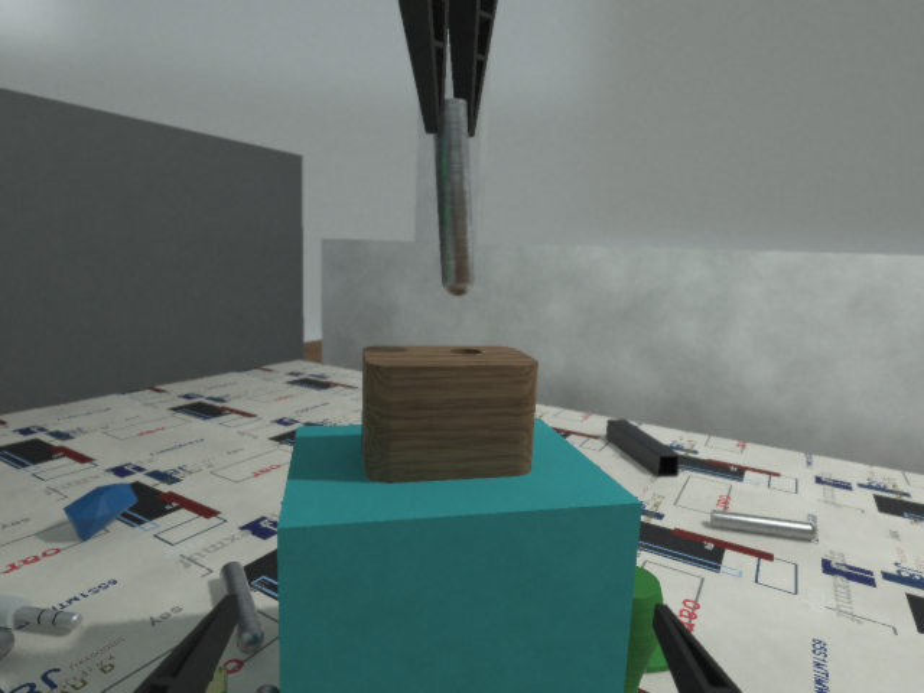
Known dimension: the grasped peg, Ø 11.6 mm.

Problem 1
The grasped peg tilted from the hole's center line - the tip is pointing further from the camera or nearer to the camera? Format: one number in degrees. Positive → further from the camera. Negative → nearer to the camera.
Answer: +3
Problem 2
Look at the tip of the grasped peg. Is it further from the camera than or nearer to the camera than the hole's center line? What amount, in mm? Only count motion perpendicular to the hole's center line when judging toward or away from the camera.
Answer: Can't tell exactly from this view: somewhere between 7.0 mm nearer and 6.0 mm further. I'd look again from closer, or from another side.
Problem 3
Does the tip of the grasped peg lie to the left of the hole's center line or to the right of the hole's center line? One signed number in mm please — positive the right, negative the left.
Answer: -3.1
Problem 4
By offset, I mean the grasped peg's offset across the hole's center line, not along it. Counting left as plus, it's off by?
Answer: 3.1 mm
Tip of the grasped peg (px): (459, 296)
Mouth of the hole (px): (465, 351)
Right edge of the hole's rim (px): (482, 352)
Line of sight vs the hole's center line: 80°
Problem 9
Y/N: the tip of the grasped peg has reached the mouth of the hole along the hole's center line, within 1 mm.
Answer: No
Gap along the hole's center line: 20.2 mm
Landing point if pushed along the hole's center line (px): (456, 352)
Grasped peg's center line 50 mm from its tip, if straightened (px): (464, 147)
